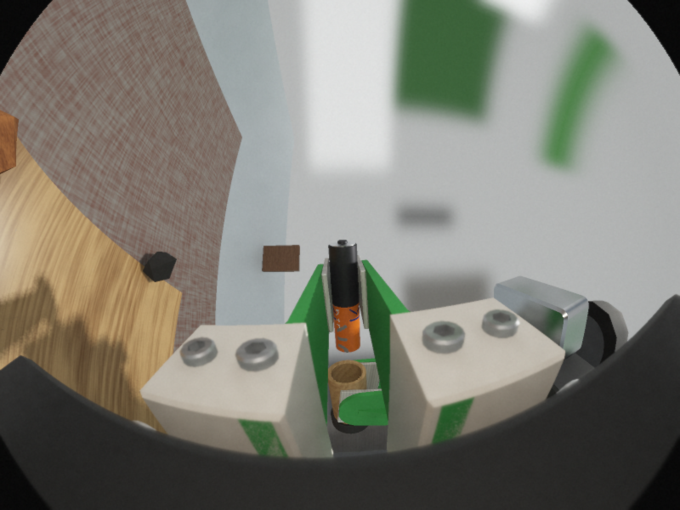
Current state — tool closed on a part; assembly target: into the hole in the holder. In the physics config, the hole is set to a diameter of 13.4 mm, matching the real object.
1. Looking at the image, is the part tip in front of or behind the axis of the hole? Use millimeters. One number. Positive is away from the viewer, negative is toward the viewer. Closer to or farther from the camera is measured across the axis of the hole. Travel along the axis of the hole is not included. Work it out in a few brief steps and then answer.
Tip at (348, 346), hole at (346, 371)
Gap along the axis ≈ 11.3 mm
Pushed straight in, it lands at (349, 365)
Its miss has a component of 5.6 px away from the viewer
Scale that way ≈ 1.41 px/mm
Offset = 5.6 / 1.41 = 4.0 mm
So: +4.0
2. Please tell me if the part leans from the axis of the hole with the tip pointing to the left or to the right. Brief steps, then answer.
Tip at (348, 346)
30 mm back along its center line: (344, 280)
If it were straight, that would be at (341, 280)
The difference has a component of 2.6 px to the right
At about 2.65 px/mm, that's 2.6 / 2.65 = 1.0 mm
Its rear end leans asin(1.0 / 30) = 2° that way, so its tip points to the left
So: Left
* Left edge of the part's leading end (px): (336, 346)
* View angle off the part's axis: 55°
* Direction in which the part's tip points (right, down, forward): [0.06, 0.97, 0.22]
